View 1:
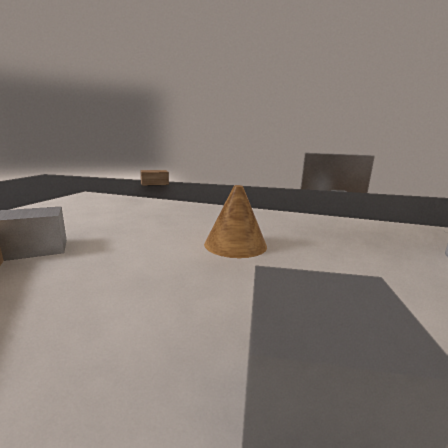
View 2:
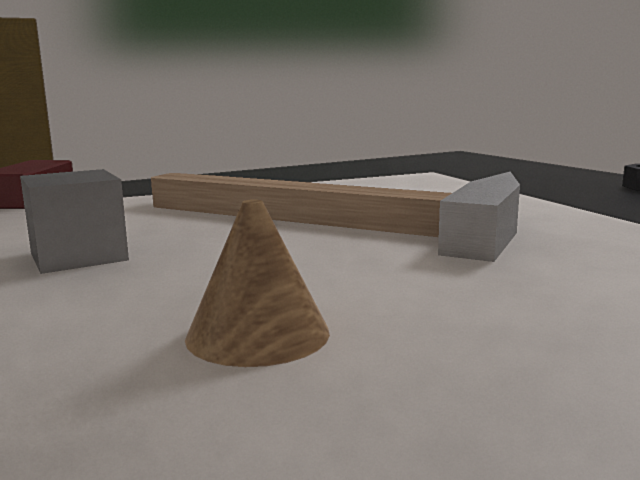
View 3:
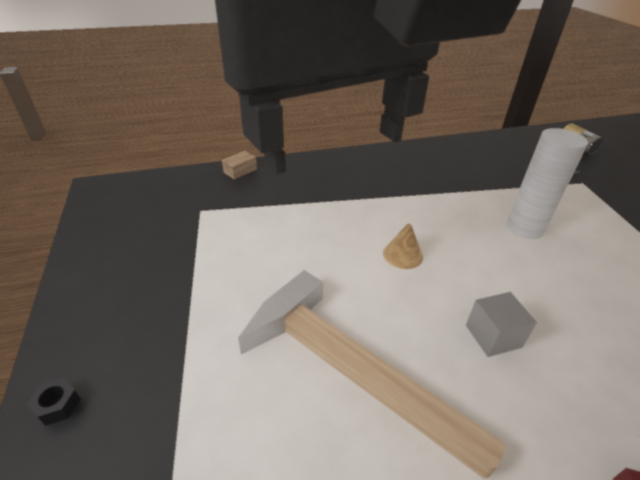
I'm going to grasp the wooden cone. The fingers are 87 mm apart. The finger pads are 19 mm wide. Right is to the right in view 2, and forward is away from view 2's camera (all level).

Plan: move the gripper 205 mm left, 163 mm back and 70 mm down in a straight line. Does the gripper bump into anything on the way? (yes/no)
yes
